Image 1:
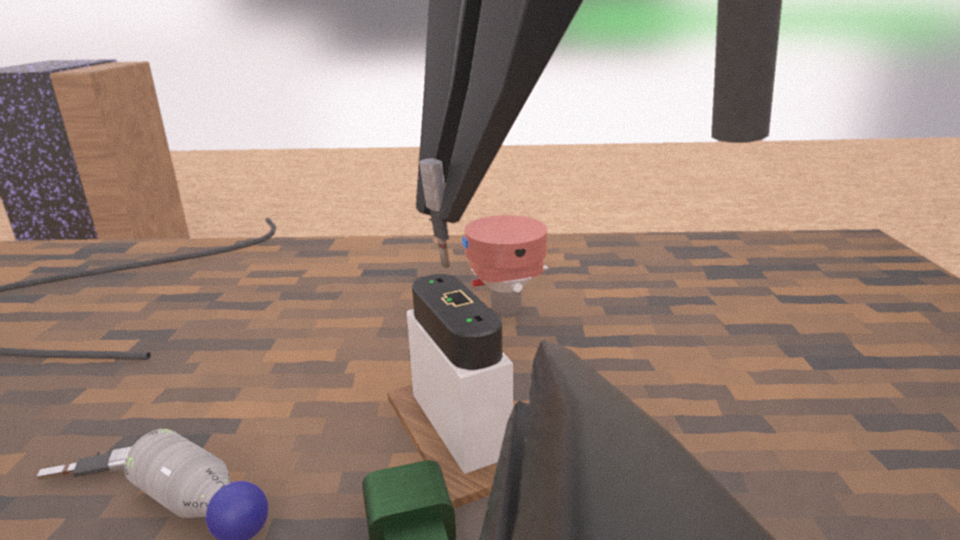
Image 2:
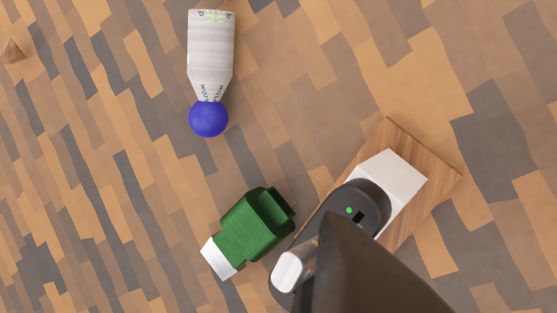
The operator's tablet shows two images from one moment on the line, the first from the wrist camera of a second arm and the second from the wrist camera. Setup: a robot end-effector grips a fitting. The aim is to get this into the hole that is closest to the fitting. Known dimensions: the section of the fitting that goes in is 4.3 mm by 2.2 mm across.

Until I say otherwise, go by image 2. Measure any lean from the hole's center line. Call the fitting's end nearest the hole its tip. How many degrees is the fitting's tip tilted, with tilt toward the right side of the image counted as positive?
4°
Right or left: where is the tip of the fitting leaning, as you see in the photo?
right
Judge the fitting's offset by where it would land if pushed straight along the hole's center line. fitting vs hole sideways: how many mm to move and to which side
2 mm, left
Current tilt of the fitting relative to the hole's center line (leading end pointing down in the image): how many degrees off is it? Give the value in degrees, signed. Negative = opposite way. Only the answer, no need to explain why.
4
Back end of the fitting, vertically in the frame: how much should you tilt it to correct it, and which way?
4°, down
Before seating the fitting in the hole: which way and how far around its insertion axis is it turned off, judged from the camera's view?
counterclockwise 9°
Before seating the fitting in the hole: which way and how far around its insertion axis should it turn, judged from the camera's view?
clockwise 9°
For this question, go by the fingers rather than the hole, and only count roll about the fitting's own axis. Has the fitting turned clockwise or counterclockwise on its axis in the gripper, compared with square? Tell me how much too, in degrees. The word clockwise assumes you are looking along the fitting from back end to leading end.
clockwise, 6 deg
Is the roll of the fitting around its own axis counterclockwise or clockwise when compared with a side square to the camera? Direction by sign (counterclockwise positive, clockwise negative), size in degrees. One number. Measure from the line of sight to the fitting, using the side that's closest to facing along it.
26
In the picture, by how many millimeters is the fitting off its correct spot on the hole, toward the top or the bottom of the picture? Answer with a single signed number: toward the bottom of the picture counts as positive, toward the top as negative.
+2 mm
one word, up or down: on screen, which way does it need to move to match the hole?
up
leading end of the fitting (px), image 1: (445, 266)
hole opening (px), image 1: (439, 280)
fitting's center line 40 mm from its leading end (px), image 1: (433, 183)
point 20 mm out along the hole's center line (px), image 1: (437, 240)
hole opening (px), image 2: (358, 217)
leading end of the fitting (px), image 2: (357, 229)
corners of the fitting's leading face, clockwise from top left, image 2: (357, 223), (363, 226), (357, 236), (352, 232)
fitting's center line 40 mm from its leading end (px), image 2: (303, 262)
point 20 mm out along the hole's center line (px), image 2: (339, 234)
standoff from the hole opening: 7 mm
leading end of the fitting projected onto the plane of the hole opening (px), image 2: (363, 224)
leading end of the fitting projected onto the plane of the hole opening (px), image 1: (446, 279)
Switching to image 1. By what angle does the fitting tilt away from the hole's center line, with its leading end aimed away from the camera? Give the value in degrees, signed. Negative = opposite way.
1
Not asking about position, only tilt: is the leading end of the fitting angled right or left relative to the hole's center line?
right
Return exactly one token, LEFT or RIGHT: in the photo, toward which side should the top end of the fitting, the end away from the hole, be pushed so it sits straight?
RIGHT
